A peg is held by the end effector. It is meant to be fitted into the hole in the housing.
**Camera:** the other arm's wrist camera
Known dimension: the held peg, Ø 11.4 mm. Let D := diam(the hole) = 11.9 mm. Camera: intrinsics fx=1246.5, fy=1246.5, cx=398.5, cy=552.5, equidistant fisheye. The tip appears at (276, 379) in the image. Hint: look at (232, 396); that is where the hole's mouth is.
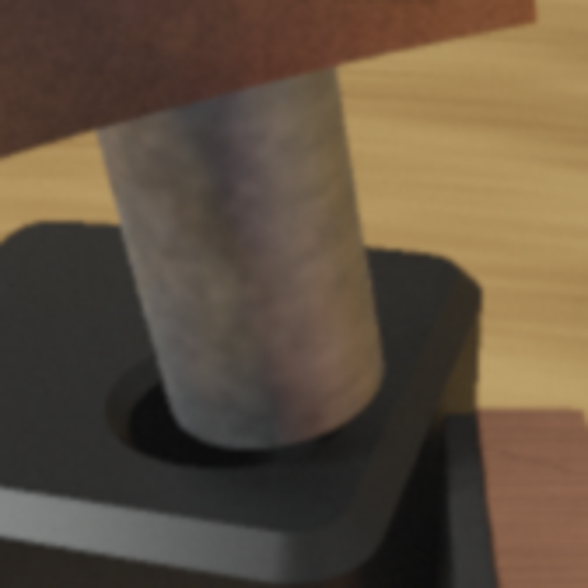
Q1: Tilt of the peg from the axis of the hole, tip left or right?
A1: Right
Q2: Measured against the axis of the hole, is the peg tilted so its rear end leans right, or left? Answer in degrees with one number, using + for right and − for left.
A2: -8
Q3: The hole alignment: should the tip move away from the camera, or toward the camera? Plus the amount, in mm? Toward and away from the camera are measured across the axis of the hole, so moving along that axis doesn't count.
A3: 2.2 mm away
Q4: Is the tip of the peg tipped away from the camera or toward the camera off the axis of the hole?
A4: Away
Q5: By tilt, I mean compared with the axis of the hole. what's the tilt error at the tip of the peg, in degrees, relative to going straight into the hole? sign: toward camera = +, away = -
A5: -4°
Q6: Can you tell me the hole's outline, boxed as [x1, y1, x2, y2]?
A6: [125, 344, 338, 455]
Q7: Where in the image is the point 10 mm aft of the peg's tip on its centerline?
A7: (240, 214)
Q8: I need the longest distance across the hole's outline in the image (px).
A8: 214
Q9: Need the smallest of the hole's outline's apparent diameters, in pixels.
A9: 111
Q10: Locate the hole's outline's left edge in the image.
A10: (125, 404)
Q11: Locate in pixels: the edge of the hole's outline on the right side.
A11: (339, 388)
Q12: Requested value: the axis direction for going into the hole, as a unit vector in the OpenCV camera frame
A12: [-0.01, 0.78, 0.62]
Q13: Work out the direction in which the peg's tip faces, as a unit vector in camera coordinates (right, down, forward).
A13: [0.12, 0.71, 0.69]
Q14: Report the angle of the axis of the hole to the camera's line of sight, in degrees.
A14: 59
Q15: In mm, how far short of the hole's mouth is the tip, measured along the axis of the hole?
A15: 2.2 mm
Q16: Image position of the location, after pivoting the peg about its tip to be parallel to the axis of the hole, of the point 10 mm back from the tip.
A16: (267, 204)
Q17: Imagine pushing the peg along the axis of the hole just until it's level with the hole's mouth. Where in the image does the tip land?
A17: (278, 414)
